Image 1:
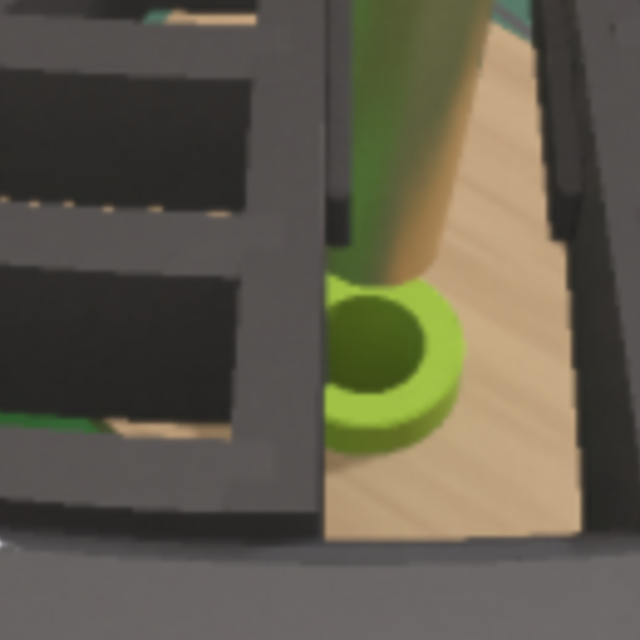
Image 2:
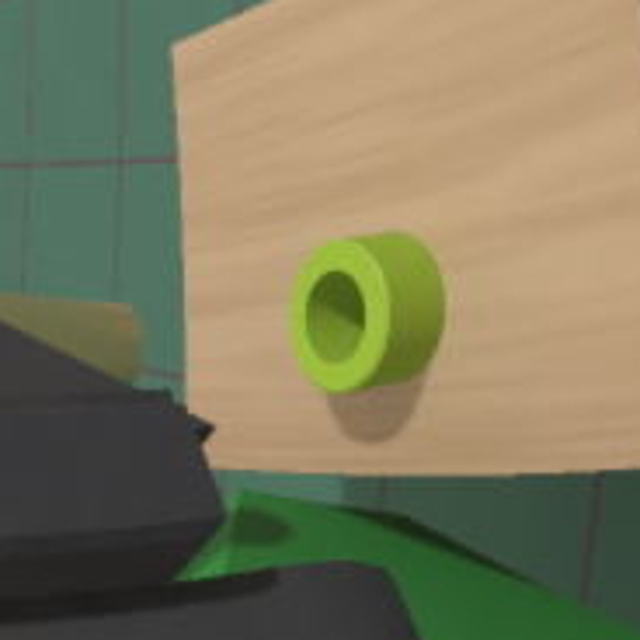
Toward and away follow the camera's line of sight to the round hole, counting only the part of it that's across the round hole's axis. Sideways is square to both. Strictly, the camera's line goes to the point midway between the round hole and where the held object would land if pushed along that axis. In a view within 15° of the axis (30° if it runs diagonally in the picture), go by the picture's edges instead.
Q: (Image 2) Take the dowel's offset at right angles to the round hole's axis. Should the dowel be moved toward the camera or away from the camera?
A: away from the camera
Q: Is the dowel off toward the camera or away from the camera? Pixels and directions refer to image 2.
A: toward the camera
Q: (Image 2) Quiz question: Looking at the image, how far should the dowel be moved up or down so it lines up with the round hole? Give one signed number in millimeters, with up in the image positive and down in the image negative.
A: +1.1 mm
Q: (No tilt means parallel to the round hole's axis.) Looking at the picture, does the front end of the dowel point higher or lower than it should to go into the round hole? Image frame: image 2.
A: lower
